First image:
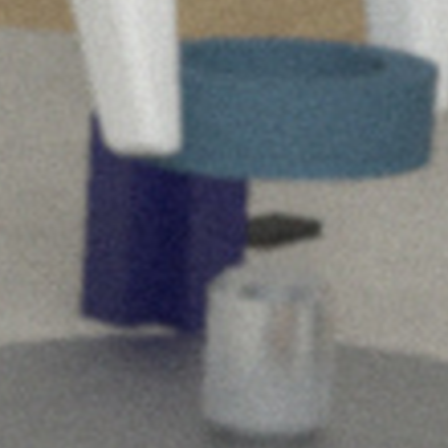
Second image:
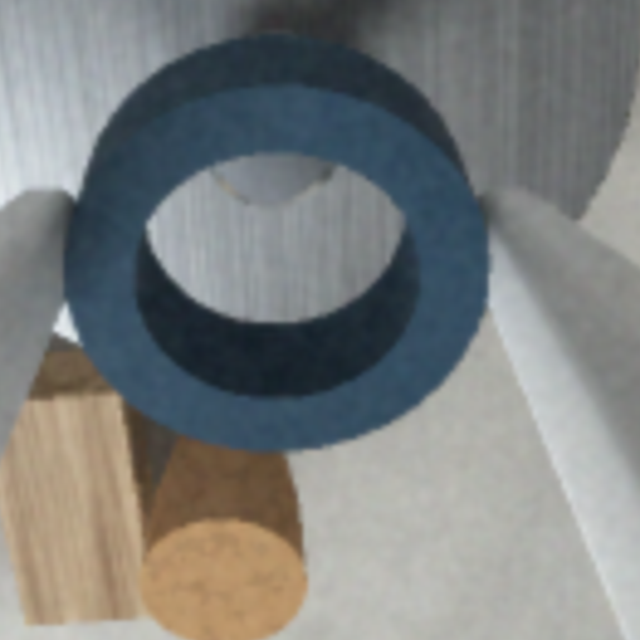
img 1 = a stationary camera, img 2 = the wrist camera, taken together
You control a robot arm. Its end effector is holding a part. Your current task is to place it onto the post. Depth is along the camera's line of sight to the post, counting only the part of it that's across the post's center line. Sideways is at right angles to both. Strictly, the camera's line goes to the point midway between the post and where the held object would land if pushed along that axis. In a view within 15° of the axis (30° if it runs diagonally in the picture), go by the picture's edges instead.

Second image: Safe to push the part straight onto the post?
Yes. It's lined up and straight, so slide it straight on.
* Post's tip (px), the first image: (274, 276)
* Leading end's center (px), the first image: (275, 152)
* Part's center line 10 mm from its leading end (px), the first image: (280, 88)
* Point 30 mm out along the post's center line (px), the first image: (286, 85)
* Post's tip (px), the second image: (271, 153)
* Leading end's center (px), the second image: (275, 214)
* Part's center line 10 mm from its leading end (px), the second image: (276, 260)
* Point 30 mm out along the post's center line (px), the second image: (271, 278)
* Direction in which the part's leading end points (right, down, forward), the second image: [-0.02, -0.38, 0.92]
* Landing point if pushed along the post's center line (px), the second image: (274, 141)
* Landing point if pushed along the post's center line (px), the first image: (267, 273)
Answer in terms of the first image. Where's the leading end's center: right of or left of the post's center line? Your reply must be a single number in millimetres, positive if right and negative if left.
-0.9
